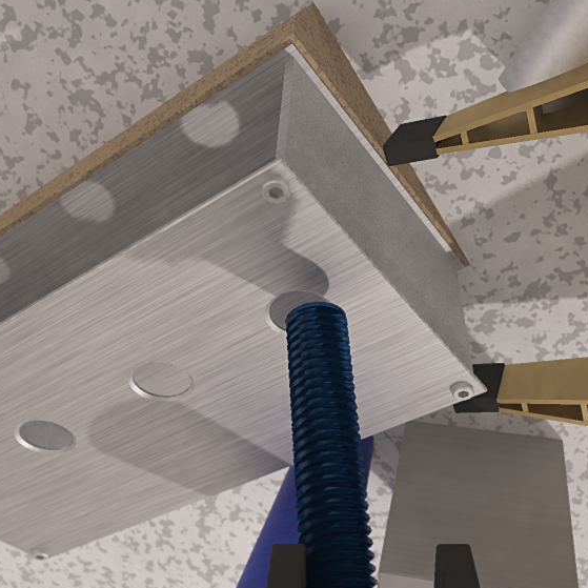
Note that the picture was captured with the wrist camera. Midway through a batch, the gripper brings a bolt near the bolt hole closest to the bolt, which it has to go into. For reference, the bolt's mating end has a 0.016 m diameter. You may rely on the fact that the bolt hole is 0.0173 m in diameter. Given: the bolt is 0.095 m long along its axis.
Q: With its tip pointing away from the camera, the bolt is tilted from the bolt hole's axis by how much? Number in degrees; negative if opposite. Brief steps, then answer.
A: If it were straight, the bolt would be seen about 47° from end-on
It's seen about 55° from end-on
Its back end leans 55 - 47 = 8° farther from the camera, so its tip points closer to the camera
Answer: -8
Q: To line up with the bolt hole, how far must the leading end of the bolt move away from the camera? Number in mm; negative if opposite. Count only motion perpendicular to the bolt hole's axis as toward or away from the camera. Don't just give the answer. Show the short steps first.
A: Tip at [316, 318], bolt hole at [300, 315]
Gap along the axis ≈ 8.9 mm
Pushed straight in, it lands at [317, 293]
Its miss has a component of 22.8 px closer to the camera
Scale that way ≈ 2.6 px/mm
Offset = 22.8 / 2.6 = 8.8 mm
Answer: 8.8
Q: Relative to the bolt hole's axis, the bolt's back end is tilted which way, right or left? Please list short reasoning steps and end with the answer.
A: Tip at [316, 318]
50 mm back along its center line: [332, 510]
If it were straight, that would be at [310, 496]
The difference has a component of 23.0 px right
At about 4.77 px/mm, that's 23.0 / 4.77 = 4.8 mm
Its back end leans asin(4.8 / 50) = 6° that way, so its tip points left
Answer: Right
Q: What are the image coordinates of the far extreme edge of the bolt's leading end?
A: [315, 333]
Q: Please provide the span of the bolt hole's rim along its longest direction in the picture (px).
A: 64
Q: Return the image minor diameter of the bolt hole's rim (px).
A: 43
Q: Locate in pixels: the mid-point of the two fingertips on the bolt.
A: [370, 582]
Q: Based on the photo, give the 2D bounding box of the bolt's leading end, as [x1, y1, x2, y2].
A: [287, 301, 344, 333]
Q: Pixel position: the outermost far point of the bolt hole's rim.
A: [300, 336]
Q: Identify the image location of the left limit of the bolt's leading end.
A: [287, 319]
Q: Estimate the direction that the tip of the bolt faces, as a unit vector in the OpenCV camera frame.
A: [-0.09, -0.79, 0.60]
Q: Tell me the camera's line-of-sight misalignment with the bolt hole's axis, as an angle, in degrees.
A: 47
